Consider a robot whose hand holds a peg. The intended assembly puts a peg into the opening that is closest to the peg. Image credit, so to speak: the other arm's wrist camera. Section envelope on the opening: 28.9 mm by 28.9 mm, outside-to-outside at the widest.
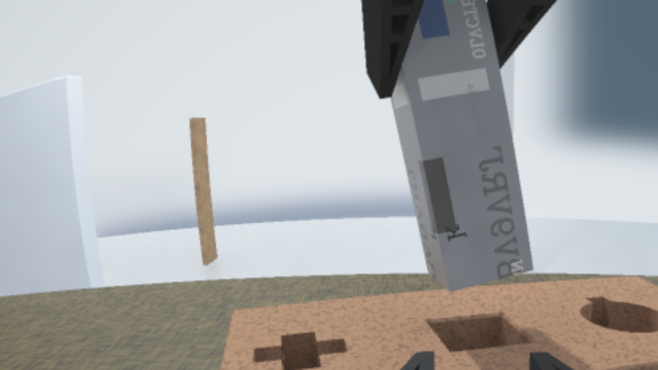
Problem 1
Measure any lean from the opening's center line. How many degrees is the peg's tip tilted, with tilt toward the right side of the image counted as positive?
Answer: 11°
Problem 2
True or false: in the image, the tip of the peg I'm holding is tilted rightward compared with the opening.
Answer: True
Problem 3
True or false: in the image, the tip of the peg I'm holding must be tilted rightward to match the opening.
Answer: False
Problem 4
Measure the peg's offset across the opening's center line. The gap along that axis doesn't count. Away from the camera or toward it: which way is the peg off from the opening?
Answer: away
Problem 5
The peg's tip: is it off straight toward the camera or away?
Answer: Away, by 2°.
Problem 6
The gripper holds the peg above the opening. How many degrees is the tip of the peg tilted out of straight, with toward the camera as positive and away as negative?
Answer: -2°
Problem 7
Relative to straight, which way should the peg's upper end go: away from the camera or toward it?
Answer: Its upper end should go away from the camera.
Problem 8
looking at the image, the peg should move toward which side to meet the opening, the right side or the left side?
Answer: the right side
